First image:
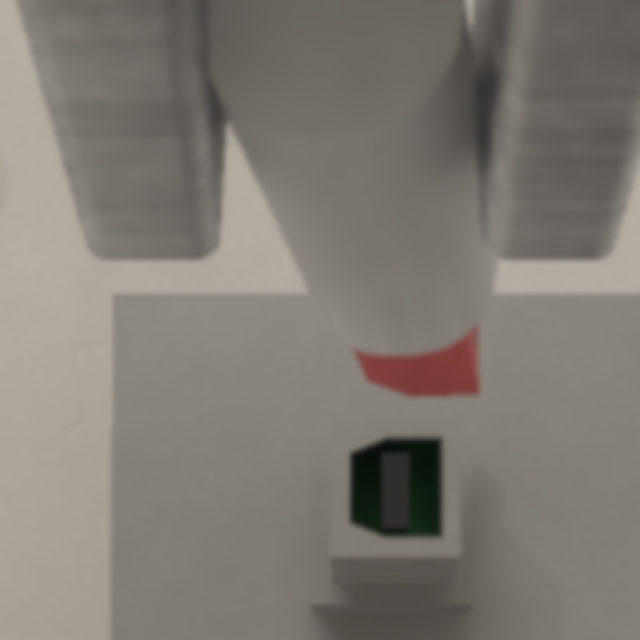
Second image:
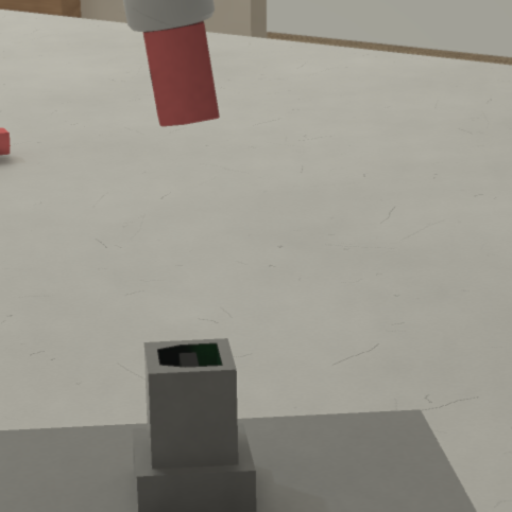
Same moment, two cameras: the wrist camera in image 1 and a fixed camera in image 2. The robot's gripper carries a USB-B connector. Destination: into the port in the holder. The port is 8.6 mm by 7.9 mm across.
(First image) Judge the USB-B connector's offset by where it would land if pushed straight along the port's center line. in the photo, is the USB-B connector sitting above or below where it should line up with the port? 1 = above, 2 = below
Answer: 1
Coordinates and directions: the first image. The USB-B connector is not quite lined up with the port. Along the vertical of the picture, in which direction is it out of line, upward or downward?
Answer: Upward
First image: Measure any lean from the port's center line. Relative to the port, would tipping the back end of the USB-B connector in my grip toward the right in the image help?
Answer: Yes
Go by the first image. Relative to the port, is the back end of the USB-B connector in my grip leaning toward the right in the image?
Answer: No
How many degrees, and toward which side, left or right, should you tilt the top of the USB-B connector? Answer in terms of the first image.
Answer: 8 degrees, right
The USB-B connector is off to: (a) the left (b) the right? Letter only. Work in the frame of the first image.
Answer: b
